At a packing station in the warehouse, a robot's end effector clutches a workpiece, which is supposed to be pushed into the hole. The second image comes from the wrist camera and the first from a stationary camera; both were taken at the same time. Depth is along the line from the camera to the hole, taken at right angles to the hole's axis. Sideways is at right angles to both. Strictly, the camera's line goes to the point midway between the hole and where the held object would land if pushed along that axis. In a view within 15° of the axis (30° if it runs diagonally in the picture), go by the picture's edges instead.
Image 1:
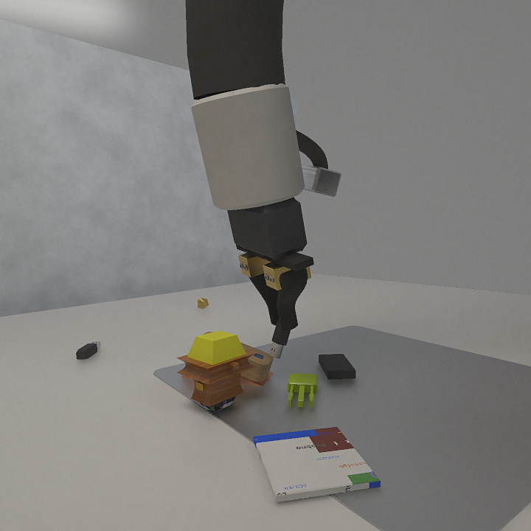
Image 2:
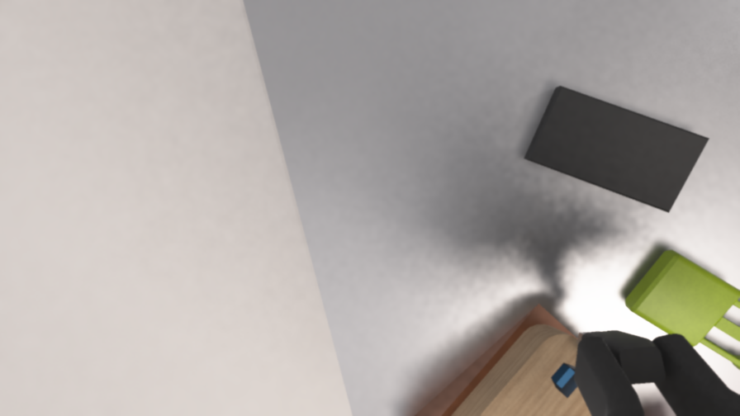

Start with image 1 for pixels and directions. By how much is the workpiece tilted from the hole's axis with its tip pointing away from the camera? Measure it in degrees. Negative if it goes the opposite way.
-13
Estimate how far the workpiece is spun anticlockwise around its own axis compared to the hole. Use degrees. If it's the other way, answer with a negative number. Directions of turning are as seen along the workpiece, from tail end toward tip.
-41
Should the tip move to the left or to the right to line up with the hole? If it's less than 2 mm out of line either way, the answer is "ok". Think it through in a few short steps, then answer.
Tip at x=274, y=357, hole at x=259, y=356
Gap along the axis ≈ 3.1 mm
Pushed straight in, it lands at x=273, y=360
Its miss has a component of 15.2 px to the right
Scale that way ≈ 1.19 px/mm
Offset = 15.2 / 1.19 = 12.8 mm
So: Left
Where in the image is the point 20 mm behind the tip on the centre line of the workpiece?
x=281, y=334
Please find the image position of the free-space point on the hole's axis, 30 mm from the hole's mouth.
x=269, y=323
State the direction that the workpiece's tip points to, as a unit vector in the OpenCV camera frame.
[-0.28, 0.96, -0.04]
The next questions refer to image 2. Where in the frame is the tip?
x=590, y=343
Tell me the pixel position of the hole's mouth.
x=567, y=378
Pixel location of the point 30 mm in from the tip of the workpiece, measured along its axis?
x=629, y=360
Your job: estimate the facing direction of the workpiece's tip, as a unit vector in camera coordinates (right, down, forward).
[0.17, 0.15, 0.97]
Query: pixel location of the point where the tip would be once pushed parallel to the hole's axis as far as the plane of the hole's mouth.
x=585, y=341
